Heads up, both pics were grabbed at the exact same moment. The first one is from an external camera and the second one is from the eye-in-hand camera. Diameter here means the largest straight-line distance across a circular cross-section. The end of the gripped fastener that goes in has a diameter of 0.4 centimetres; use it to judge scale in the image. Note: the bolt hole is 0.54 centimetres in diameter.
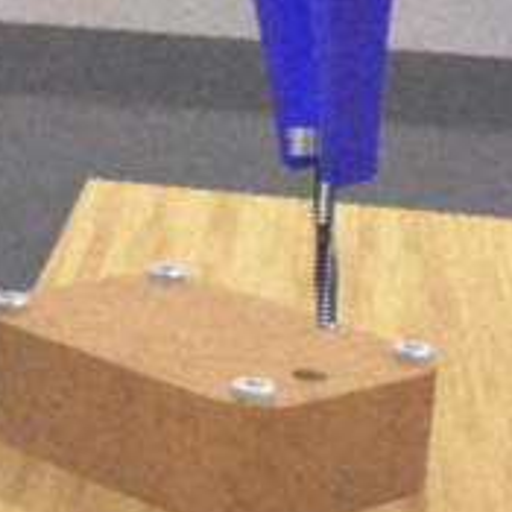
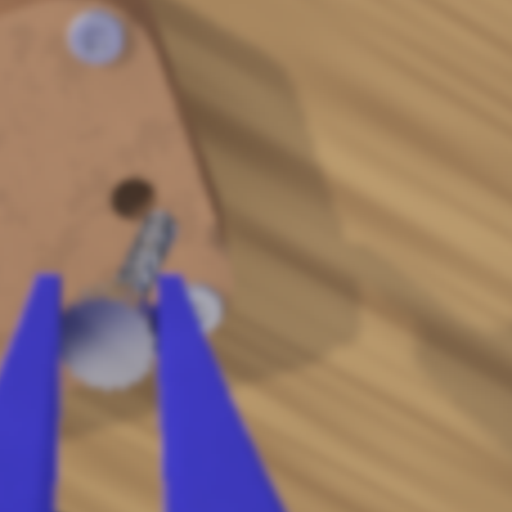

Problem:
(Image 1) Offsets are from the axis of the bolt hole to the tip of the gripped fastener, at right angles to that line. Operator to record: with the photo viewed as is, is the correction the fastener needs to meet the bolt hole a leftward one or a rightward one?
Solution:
Leftward

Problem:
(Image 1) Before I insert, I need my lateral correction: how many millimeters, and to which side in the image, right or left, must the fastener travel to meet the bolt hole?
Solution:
1.7 mm, left

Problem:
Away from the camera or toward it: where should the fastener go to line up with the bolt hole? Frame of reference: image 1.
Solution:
Away from it

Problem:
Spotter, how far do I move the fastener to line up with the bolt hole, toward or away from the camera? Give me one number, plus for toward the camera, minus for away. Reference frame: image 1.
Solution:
-2.2 mm

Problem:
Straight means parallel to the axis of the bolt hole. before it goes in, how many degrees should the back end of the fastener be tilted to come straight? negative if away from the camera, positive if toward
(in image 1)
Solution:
+11°

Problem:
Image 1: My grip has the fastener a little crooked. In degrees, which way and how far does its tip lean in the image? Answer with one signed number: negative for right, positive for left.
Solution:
-6°

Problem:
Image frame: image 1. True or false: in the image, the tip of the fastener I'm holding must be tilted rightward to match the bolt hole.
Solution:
False
